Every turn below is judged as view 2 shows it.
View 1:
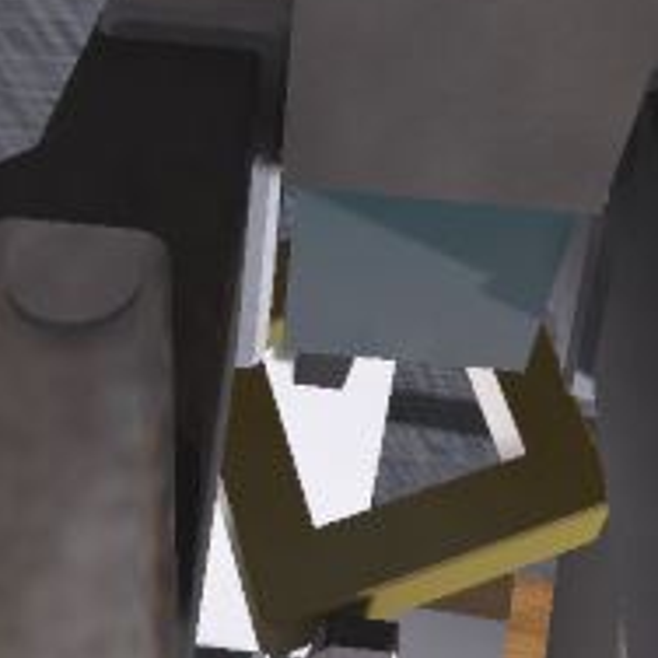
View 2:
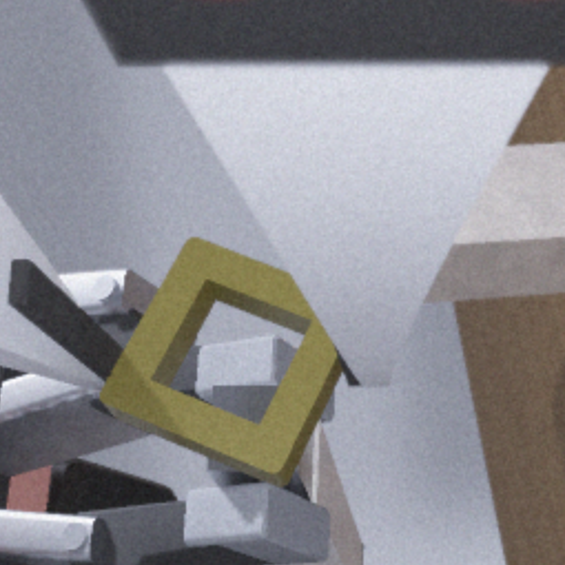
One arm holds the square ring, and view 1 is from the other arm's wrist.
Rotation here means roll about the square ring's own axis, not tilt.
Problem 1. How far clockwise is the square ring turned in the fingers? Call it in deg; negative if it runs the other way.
+23
